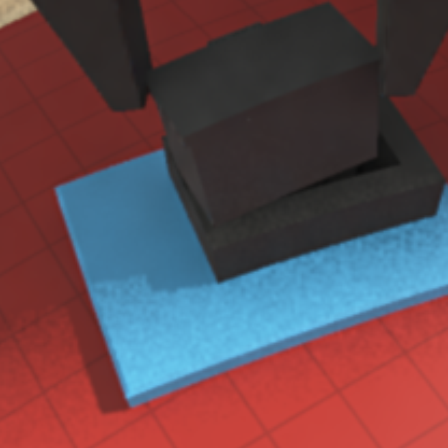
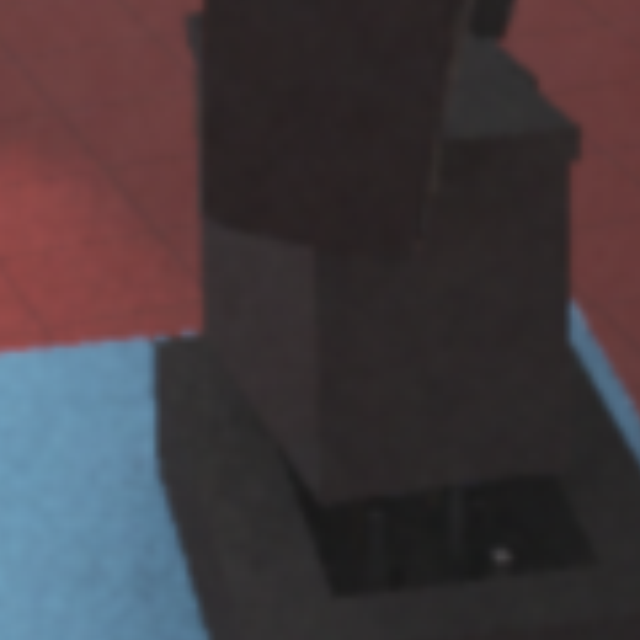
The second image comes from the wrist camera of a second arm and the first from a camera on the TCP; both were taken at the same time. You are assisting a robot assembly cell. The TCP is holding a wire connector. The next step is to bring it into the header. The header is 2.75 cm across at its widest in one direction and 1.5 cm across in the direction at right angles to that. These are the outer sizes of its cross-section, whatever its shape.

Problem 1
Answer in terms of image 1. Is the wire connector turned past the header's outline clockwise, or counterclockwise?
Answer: counterclockwise

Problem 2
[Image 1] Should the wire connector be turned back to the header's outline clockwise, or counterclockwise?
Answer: clockwise

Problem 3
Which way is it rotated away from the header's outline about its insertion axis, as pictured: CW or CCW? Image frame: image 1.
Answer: CCW

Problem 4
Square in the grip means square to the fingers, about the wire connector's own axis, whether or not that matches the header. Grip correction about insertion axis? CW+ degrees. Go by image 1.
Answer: +26.3°

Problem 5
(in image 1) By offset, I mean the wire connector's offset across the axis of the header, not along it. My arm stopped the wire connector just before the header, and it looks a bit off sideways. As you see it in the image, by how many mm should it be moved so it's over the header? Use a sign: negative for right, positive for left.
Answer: -4.0 mm

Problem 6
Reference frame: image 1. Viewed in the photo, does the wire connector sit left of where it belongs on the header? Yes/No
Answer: Yes

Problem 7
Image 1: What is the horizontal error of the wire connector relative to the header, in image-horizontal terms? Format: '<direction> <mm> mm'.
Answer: left 4.0 mm

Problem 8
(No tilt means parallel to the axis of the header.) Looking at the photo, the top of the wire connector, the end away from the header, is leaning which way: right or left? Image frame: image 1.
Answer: left

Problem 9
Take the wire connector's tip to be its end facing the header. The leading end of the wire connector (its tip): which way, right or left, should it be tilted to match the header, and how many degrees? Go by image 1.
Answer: Left, 5.4°

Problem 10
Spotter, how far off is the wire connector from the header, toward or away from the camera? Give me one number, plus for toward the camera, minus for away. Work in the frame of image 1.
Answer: +3.0 mm
